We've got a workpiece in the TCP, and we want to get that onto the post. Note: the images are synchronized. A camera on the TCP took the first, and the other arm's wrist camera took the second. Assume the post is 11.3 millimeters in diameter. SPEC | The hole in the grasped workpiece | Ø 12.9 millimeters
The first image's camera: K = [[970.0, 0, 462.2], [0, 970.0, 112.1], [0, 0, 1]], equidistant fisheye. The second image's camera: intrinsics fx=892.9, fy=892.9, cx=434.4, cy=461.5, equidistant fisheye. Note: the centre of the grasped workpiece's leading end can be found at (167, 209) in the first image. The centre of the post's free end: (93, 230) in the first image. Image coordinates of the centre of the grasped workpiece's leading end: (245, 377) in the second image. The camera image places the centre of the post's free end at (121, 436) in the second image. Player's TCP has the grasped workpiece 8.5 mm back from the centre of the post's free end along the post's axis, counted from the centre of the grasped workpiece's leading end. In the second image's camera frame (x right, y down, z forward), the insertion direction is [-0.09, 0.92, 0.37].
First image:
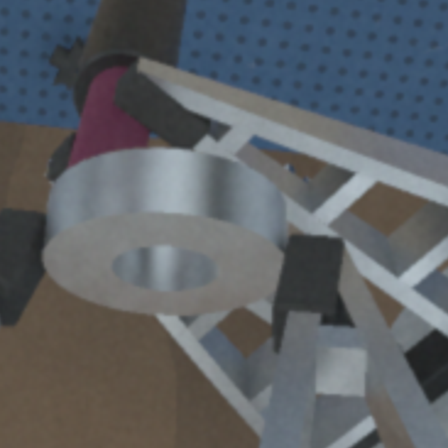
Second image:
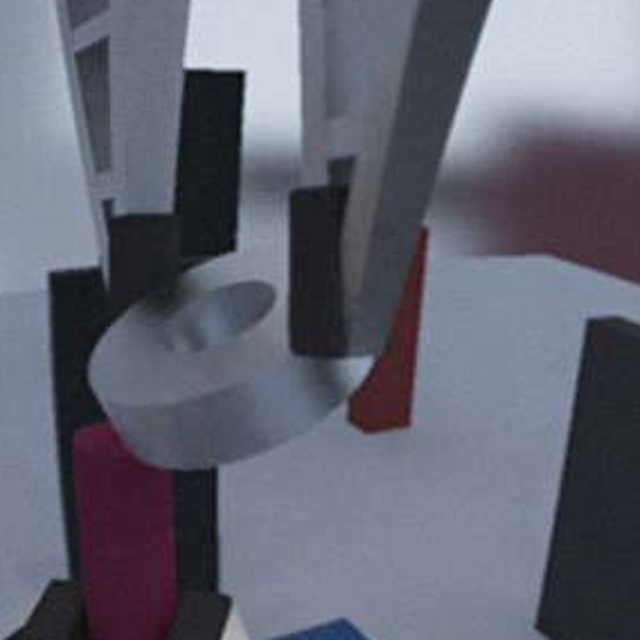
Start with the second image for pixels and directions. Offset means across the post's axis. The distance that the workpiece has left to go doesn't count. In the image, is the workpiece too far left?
No

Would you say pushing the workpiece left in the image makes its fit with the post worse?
No

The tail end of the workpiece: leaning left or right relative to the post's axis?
left

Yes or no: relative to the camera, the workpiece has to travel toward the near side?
No

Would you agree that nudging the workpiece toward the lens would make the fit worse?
Yes

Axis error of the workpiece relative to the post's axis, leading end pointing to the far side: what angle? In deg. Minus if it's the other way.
13

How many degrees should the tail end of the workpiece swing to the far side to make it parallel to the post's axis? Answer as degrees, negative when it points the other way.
13

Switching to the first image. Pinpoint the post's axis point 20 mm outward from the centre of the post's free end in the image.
(75, 330)

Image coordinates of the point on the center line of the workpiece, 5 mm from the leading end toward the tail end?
(166, 246)

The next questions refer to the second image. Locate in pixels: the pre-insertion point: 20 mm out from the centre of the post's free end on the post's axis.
(119, 261)

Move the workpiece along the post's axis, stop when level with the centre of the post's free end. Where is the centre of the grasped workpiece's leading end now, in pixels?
(244, 451)

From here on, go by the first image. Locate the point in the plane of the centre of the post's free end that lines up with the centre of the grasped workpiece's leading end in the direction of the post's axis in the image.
(171, 171)

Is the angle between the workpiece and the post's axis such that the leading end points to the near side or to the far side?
near side

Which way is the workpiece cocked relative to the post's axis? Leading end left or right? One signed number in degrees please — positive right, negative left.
-5

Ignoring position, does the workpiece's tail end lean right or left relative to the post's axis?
right

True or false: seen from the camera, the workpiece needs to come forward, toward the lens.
False
